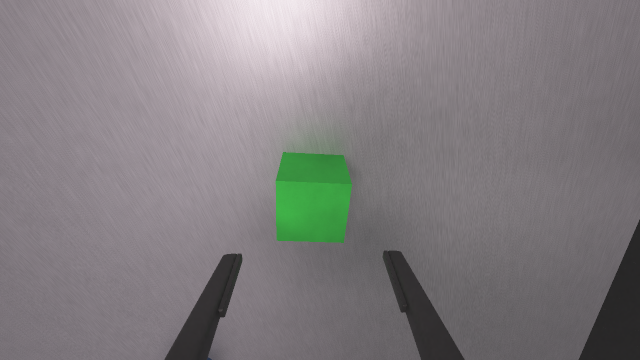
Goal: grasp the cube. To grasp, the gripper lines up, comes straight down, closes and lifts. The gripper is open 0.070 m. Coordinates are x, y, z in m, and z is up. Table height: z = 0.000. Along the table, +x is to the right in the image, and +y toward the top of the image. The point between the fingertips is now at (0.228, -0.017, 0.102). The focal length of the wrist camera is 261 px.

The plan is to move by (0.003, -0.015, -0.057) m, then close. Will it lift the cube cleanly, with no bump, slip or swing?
Yes
